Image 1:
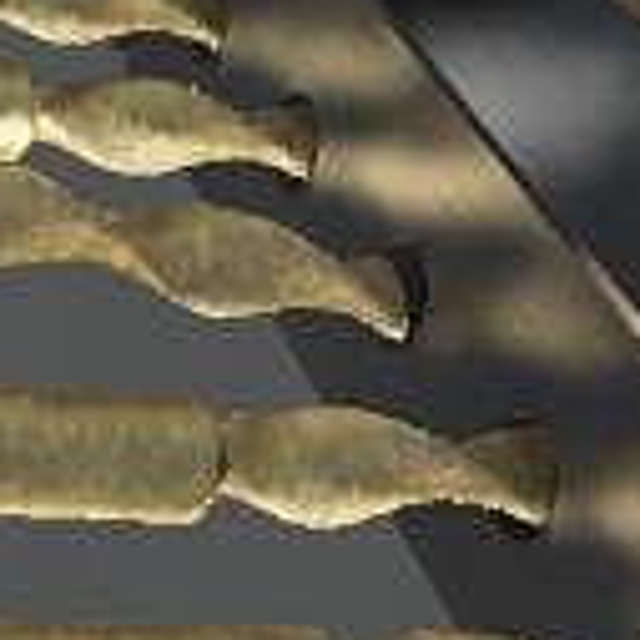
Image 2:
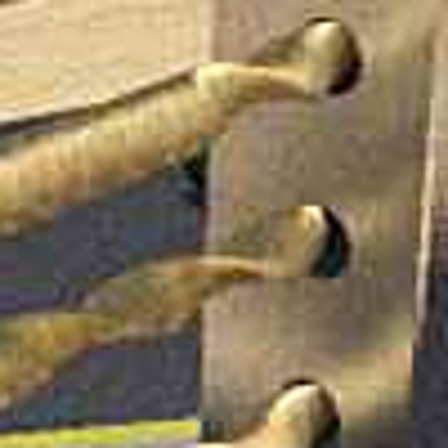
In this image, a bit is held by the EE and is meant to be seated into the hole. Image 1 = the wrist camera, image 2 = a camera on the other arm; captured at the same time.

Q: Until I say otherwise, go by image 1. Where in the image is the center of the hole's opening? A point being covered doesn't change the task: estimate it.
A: (396, 293)

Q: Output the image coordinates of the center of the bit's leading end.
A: (387, 297)

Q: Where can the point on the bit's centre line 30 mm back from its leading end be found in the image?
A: (70, 230)

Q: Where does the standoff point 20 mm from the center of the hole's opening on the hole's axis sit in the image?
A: (182, 275)

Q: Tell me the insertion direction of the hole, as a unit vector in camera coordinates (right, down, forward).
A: [0.93, 0.11, 0.34]

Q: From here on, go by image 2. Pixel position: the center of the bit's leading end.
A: (310, 237)

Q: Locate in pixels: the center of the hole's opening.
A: (318, 242)

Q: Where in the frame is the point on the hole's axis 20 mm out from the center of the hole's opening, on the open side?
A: (222, 290)

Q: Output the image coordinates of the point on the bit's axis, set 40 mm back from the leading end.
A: (76, 333)

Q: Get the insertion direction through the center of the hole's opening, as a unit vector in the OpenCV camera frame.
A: [0.57, -0.33, 0.75]

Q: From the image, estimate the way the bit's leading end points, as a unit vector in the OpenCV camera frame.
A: [0.66, -0.31, 0.68]

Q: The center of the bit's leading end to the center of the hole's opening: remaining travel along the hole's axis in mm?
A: 1.4 mm

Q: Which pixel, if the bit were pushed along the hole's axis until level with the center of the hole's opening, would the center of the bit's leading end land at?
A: (316, 234)

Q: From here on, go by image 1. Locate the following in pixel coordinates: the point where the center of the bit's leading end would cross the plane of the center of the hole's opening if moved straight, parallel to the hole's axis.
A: (402, 298)

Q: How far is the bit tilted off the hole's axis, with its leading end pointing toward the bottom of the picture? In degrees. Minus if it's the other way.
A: 6

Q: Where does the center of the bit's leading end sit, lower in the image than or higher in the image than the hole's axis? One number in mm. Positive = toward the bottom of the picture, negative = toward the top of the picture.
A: 0.4

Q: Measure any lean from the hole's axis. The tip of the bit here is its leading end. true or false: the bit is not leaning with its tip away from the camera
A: false

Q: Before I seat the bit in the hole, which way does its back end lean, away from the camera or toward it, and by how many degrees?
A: Toward the camera, by 3 degrees.
